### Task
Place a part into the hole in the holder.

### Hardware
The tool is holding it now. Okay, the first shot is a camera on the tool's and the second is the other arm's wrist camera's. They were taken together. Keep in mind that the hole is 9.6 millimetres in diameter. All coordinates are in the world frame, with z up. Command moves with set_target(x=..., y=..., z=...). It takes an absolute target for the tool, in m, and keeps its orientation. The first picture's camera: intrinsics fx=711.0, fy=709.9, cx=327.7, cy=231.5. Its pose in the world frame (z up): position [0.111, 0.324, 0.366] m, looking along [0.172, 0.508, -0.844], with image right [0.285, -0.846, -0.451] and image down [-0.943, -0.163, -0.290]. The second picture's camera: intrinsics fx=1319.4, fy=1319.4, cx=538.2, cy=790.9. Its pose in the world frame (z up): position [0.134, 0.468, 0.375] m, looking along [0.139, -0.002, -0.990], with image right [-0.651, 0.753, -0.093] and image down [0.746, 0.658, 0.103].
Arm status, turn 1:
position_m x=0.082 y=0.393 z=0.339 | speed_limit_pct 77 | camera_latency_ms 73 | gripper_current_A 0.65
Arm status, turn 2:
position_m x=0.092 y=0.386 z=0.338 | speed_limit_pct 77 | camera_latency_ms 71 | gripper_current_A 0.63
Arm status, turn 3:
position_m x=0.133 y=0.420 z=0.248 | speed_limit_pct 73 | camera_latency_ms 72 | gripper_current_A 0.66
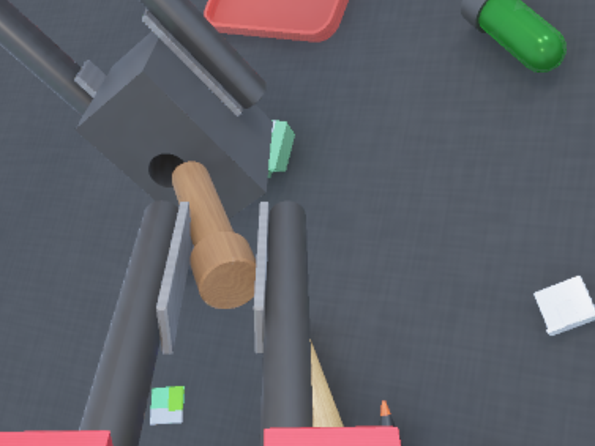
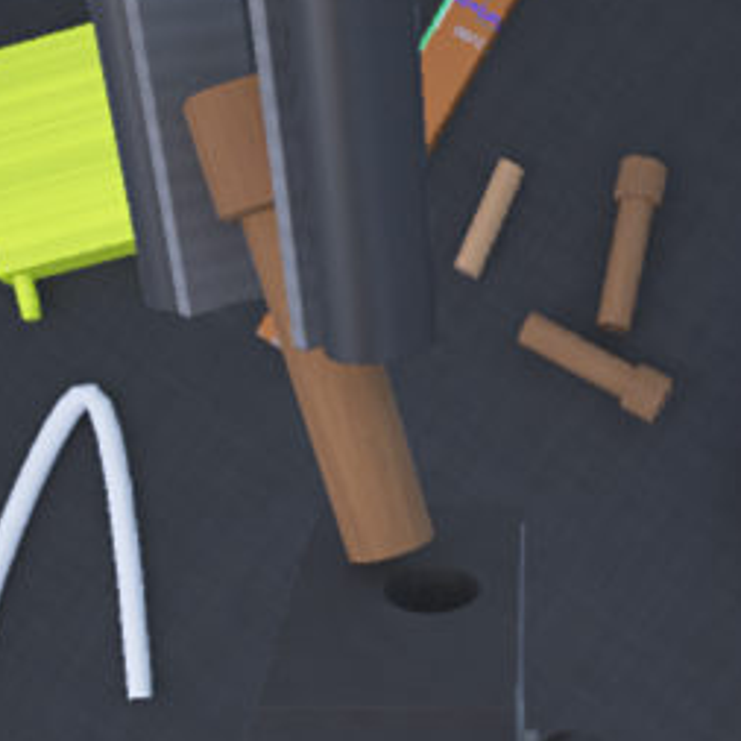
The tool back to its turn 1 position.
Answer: set_target(x=0.082, y=0.393, z=0.339)
